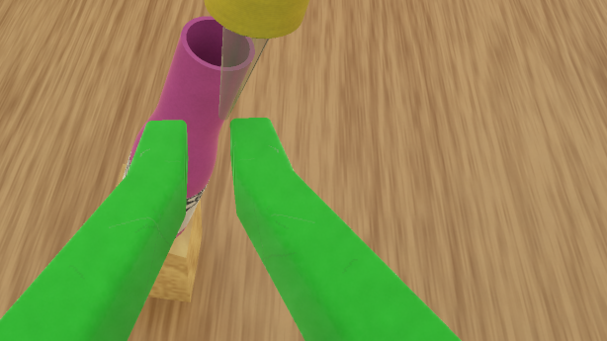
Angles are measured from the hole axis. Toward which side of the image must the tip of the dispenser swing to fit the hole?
Left
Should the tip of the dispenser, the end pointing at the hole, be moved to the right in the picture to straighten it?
No
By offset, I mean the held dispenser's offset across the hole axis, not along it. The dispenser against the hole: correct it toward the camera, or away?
away
